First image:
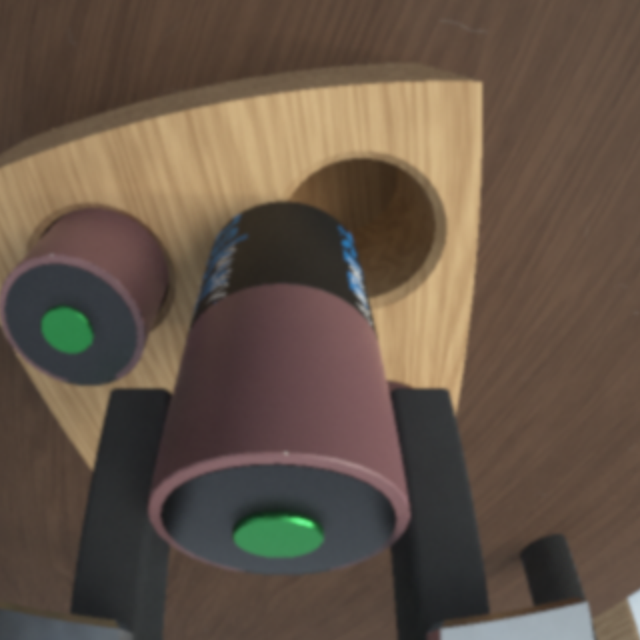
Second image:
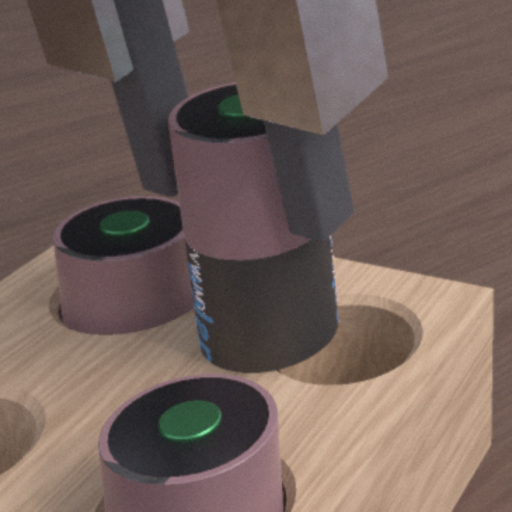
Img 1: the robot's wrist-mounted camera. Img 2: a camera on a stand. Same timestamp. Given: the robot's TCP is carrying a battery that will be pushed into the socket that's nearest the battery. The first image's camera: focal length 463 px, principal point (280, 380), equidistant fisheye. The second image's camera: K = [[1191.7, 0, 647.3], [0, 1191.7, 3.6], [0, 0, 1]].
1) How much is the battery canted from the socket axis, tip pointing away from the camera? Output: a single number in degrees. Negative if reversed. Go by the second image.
1.2

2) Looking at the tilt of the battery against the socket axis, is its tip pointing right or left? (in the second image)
right
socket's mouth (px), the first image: (361, 237)
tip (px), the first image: (284, 269)
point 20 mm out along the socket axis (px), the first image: (377, 284)
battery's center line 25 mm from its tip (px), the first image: (282, 343)
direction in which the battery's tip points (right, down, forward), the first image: [0.02, -0.71, 0.71]
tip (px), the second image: (270, 331)
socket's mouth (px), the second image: (343, 336)
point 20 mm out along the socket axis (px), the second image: (341, 266)
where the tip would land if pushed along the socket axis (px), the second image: (270, 334)
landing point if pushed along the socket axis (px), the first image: (284, 267)
